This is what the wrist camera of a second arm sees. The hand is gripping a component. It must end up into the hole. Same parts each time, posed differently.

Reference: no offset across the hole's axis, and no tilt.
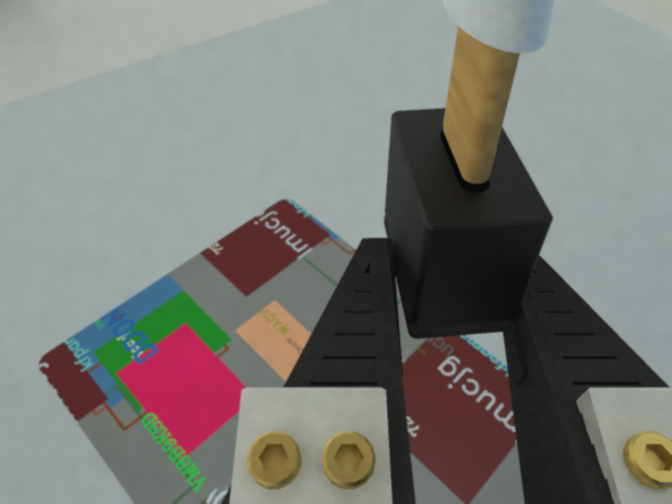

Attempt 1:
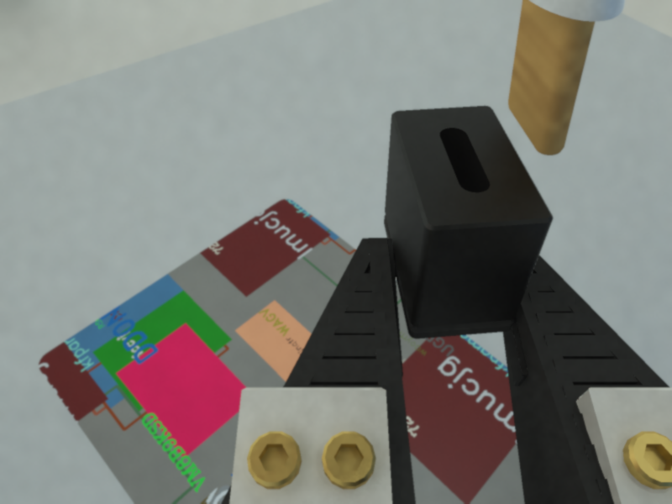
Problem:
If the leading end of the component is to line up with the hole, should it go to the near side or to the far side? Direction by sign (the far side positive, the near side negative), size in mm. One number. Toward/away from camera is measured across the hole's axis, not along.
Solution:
-7.0

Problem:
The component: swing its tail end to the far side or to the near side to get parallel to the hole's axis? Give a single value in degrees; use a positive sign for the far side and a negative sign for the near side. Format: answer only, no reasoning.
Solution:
2

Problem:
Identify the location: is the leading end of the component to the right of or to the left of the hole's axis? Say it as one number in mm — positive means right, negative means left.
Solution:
8.1

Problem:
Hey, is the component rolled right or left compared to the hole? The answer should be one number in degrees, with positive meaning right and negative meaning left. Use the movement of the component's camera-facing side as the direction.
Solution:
1
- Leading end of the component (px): (533, 126)
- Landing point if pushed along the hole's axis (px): (529, 140)

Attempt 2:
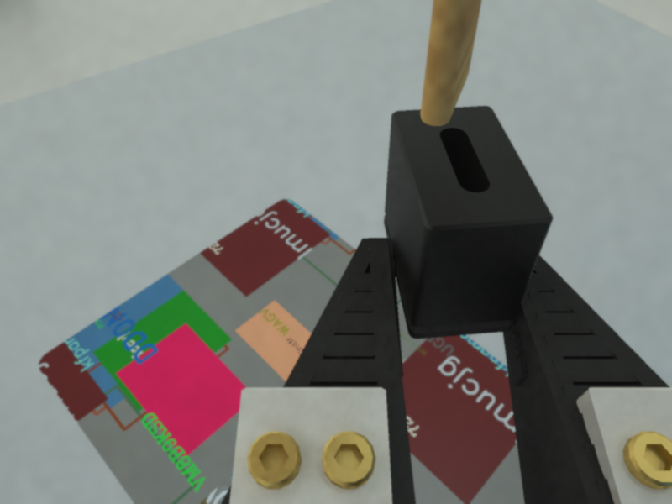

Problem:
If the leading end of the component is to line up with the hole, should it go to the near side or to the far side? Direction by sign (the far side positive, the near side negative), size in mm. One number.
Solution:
2.4

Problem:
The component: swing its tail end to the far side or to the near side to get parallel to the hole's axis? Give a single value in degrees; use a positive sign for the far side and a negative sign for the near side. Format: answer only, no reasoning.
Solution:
0

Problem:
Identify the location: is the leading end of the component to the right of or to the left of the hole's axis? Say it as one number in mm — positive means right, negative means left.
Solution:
-3.6

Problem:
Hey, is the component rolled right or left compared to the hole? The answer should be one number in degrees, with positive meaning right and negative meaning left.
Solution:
-26
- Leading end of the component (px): (445, 96)
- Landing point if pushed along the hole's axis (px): (435, 164)

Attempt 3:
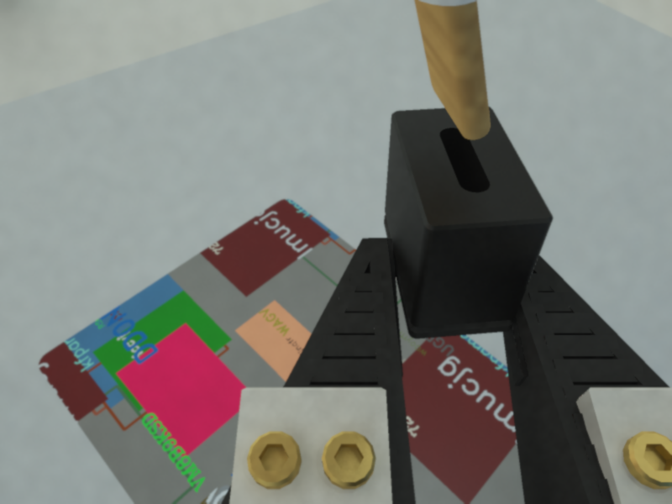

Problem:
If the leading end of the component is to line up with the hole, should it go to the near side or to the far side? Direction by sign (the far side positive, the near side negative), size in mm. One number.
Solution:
-0.3

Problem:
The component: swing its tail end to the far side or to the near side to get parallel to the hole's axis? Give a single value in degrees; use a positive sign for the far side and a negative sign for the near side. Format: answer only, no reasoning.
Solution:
10

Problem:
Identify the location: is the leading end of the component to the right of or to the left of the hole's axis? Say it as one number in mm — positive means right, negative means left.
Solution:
-1.6

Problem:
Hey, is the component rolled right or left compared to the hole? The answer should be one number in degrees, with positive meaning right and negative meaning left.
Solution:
7
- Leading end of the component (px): (459, 107)
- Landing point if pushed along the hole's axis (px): (451, 154)

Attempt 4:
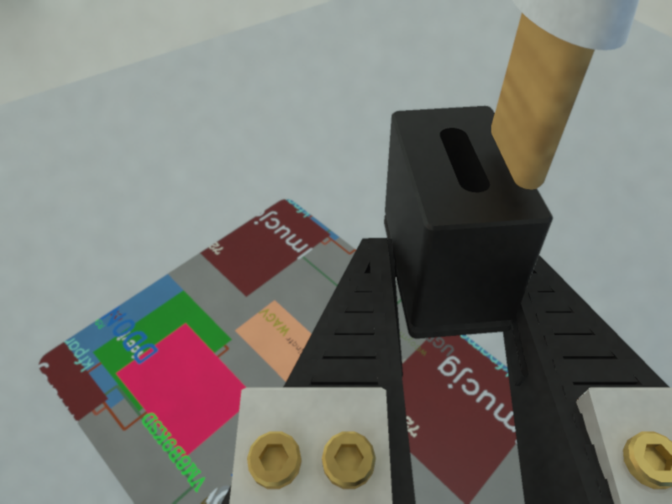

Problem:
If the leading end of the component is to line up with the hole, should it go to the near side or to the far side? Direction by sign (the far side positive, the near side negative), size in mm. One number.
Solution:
1.2

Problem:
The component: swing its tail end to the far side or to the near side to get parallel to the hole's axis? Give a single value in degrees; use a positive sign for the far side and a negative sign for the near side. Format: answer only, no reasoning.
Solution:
-1

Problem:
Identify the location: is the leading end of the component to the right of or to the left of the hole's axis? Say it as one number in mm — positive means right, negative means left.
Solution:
6.4

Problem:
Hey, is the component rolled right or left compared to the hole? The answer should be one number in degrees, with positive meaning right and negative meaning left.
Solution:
-2
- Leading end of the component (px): (514, 156)
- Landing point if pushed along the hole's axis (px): (510, 171)
